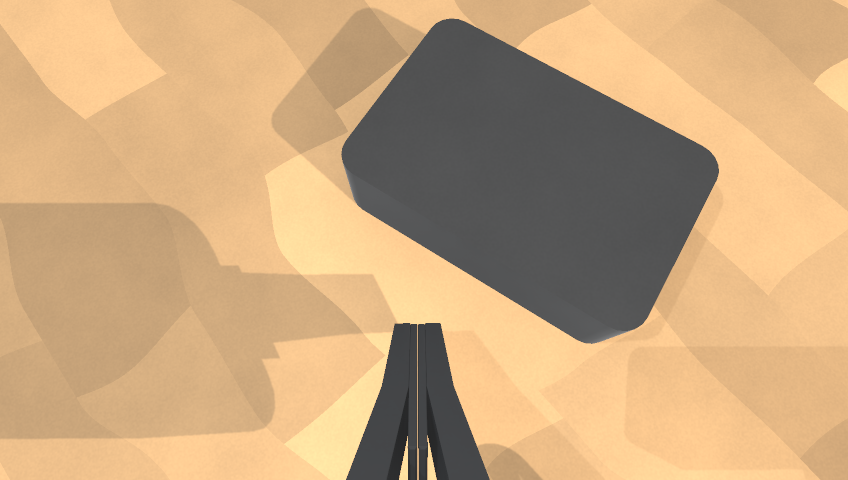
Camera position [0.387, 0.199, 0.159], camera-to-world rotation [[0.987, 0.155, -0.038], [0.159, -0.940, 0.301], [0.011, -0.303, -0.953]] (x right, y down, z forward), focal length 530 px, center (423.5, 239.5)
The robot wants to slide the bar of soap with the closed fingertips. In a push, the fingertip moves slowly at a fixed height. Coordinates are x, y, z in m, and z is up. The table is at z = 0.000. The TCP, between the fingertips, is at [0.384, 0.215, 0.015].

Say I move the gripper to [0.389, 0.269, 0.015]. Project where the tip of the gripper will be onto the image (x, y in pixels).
[462, 167]

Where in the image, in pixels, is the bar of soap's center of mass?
[520, 180]

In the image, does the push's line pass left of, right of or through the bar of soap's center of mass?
Left of it

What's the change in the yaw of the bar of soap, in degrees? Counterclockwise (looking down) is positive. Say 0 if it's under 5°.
-25

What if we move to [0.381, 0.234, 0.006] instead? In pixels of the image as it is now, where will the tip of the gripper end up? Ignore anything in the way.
[417, 282]

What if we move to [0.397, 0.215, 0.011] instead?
[462, 352]

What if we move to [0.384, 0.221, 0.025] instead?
[421, 314]

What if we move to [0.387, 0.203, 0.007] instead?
[419, 394]

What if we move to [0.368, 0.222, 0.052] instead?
[345, 277]

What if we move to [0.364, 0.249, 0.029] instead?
[362, 198]
